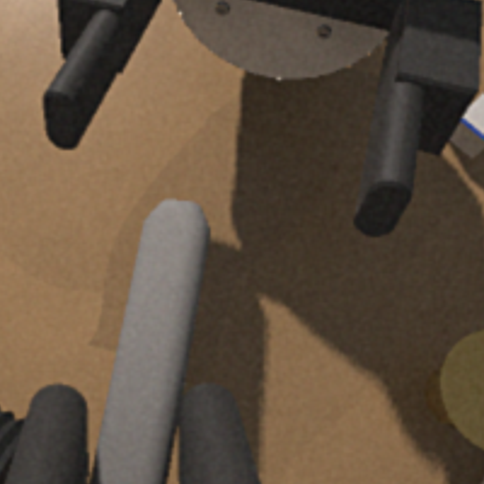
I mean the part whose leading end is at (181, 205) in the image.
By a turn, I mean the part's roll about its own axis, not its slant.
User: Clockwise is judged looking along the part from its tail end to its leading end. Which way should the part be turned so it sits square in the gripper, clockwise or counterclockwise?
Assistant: Clockwise
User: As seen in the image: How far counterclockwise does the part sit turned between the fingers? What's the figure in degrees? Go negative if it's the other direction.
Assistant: 15.9
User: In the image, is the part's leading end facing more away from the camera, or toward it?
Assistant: Away
